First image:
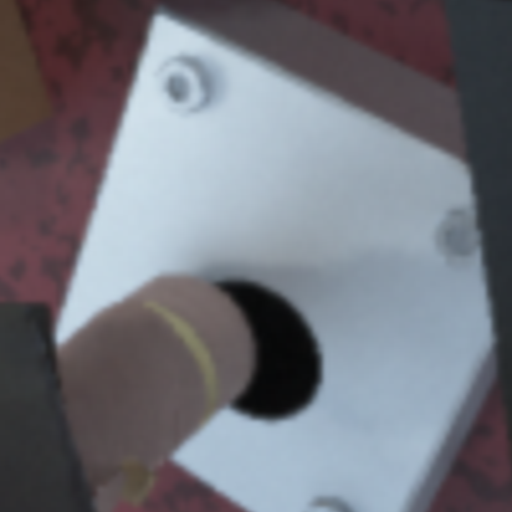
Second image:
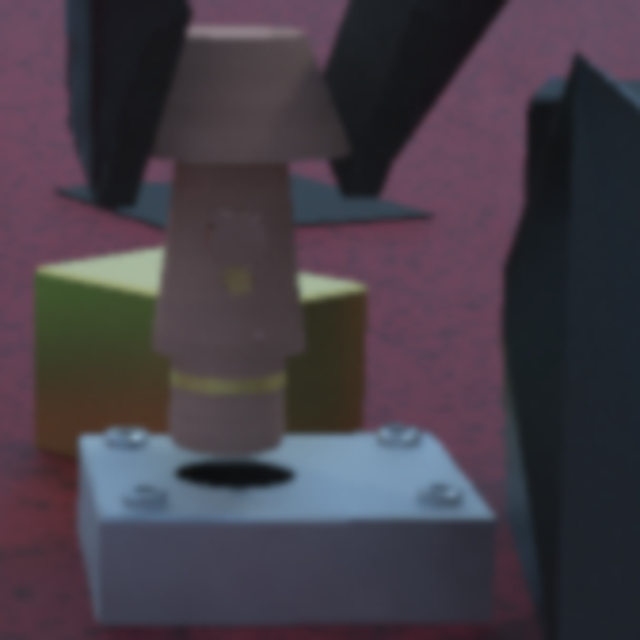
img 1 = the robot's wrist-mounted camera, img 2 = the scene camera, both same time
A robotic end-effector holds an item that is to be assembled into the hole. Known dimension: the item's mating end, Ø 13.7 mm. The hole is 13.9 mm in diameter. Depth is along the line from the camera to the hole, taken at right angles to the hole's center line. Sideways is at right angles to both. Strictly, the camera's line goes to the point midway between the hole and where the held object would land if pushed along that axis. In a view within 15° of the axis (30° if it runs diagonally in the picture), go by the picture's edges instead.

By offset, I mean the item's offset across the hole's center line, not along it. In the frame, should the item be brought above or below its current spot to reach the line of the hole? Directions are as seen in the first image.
Below

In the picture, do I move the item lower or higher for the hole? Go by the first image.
Move it lower in the picture.

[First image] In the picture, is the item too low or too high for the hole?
It's too high in the picture.

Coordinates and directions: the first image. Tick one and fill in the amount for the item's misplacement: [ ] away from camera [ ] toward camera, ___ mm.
Away from camera, 2.4 mm

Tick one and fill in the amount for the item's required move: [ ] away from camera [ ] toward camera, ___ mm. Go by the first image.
Toward camera, 2.4 mm

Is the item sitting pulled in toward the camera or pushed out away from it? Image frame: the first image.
Pushed out away from the camera, 2.4 mm.
